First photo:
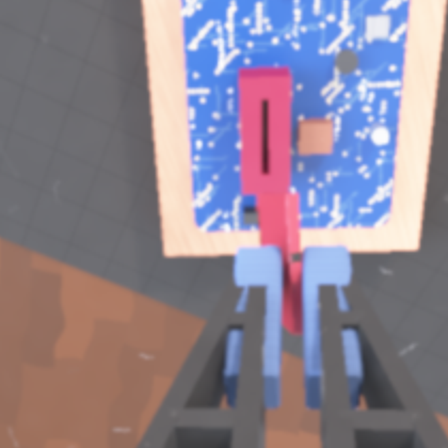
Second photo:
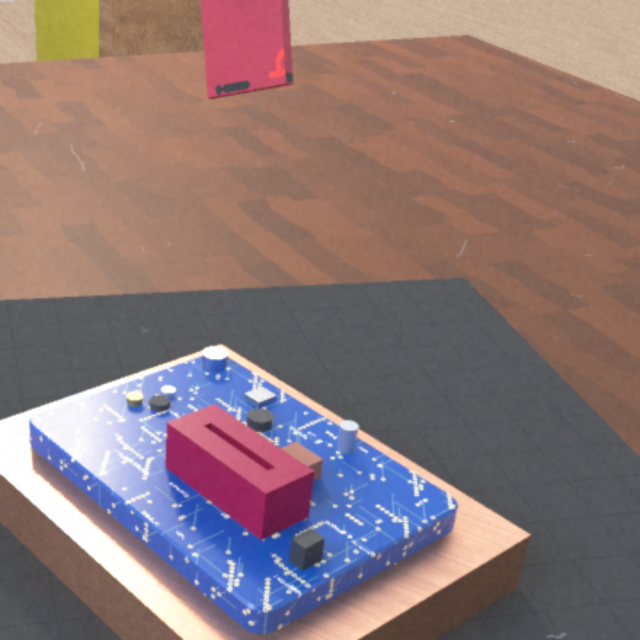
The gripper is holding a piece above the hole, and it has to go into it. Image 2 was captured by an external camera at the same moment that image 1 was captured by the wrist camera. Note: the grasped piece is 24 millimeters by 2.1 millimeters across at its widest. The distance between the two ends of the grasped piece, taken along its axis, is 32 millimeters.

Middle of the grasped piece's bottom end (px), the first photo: [264, 250]
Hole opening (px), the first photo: [265, 138]
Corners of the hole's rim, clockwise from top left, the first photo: [261, 99], [269, 99], [269, 174], [261, 174]
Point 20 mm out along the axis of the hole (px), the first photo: [267, 158]
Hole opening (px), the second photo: [238, 446]
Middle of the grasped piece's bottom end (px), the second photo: [248, 91]
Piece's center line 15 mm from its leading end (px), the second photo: [244, 16]
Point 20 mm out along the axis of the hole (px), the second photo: [244, 375]
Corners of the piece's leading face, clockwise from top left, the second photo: [207, 98], [285, 84], [293, 84], [214, 98]
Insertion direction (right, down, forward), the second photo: [-0.06, 0.86, 0.51]
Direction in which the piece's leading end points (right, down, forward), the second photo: [0.07, 0.98, 0.17]
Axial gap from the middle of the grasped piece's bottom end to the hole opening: 87.6 mm
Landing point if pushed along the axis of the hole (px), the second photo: [224, 445]
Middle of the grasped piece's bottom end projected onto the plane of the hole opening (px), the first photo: [256, 131]

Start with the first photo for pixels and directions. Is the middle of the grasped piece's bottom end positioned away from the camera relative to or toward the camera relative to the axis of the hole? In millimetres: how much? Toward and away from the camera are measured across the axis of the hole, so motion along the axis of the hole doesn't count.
Toward, 2.4 mm

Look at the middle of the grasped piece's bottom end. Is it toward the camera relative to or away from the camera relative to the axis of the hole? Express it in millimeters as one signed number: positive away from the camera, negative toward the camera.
-2.4

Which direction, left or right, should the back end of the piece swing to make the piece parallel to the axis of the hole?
Left

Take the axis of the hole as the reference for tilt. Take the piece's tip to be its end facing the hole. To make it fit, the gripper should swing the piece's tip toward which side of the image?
Right

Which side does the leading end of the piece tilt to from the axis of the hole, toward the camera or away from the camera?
Away

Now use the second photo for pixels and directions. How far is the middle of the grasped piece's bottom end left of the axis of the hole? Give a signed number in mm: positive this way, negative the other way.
3.6
